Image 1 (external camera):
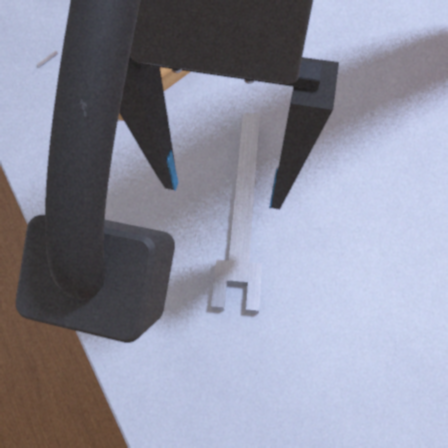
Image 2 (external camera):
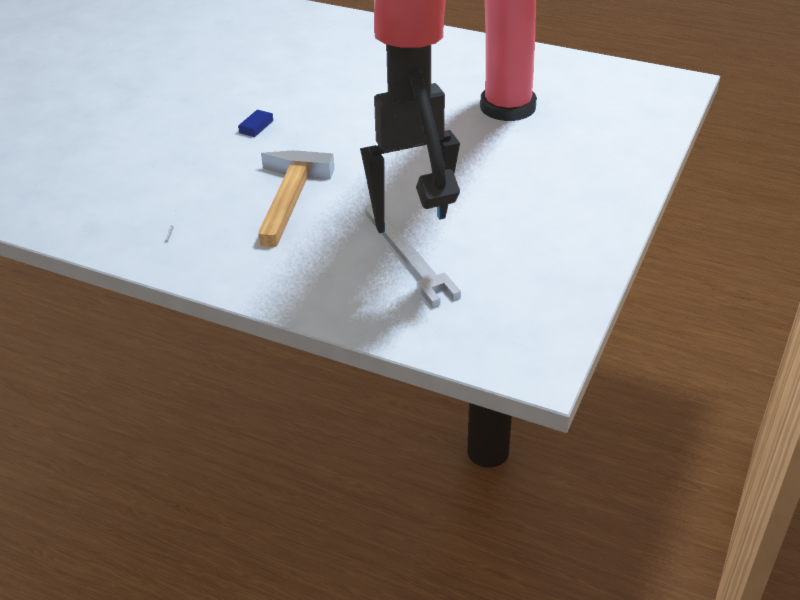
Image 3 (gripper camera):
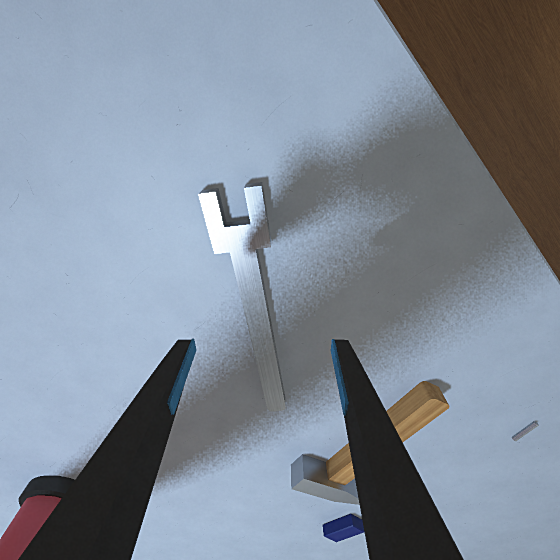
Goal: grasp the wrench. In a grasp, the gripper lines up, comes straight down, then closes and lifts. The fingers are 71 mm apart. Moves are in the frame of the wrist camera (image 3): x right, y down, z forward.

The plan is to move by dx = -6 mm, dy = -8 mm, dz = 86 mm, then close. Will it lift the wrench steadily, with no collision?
Yes

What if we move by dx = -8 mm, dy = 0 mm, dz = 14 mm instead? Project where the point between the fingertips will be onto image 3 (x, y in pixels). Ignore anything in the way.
(250, 339)

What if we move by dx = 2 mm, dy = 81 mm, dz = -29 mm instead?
(263, 550)

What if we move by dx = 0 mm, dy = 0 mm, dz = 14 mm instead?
(264, 338)

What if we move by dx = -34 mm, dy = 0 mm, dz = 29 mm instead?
(210, 334)

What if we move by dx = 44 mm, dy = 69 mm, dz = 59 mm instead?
(328, 422)

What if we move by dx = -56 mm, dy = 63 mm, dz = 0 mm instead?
(155, 465)

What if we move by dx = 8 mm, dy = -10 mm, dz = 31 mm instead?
(279, 317)
